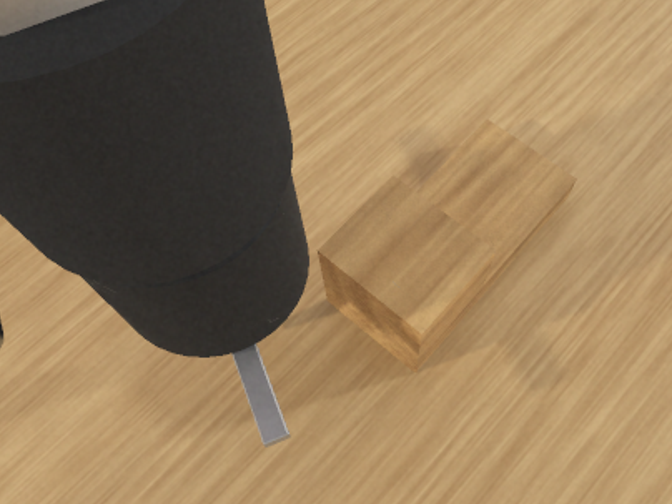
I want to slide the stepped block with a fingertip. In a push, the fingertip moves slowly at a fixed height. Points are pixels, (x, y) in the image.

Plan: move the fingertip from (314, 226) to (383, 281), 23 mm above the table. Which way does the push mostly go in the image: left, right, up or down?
right

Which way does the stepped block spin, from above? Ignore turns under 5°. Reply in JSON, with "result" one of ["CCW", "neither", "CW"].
{"result": "CCW"}
